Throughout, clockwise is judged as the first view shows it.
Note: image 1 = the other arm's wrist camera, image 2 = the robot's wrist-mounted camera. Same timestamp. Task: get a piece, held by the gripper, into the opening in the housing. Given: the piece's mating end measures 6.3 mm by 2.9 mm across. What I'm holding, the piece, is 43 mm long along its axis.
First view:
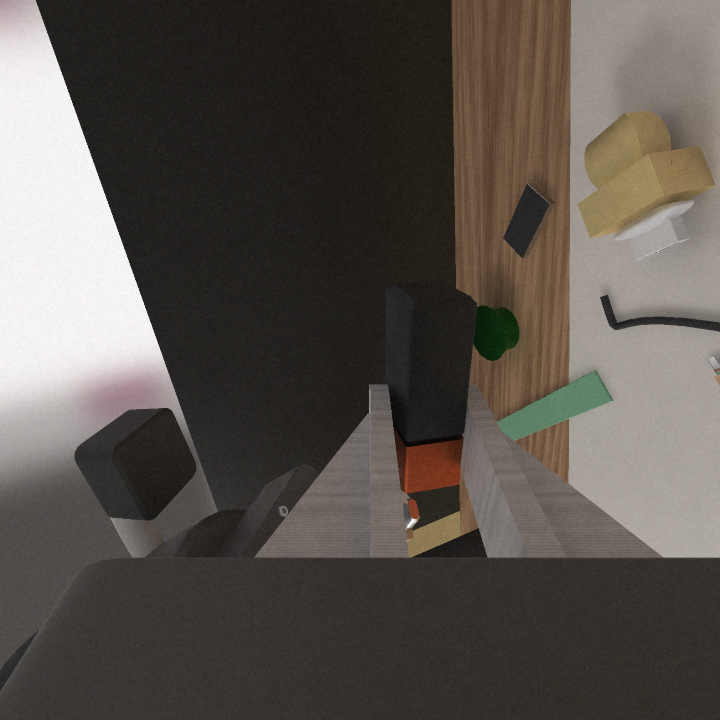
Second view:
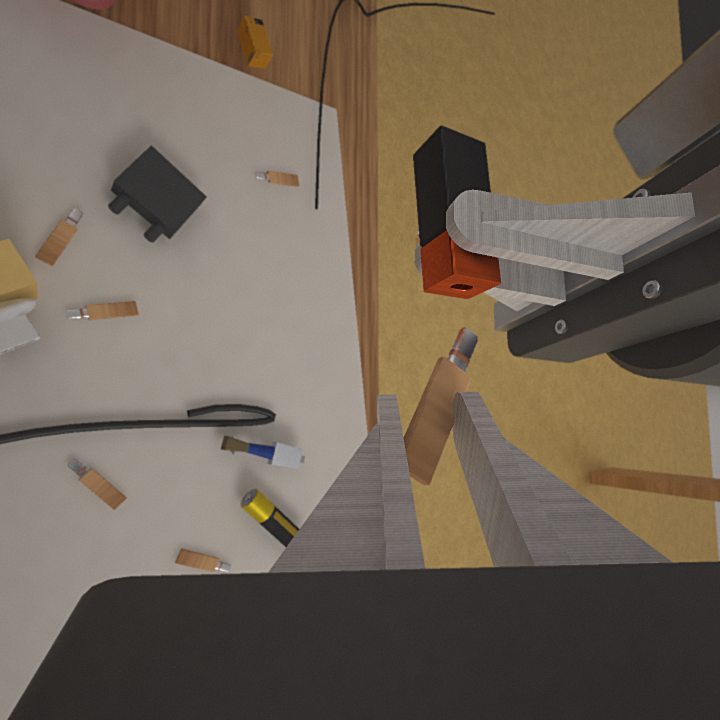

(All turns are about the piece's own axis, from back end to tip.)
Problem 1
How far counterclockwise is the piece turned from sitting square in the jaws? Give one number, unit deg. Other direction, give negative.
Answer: 31
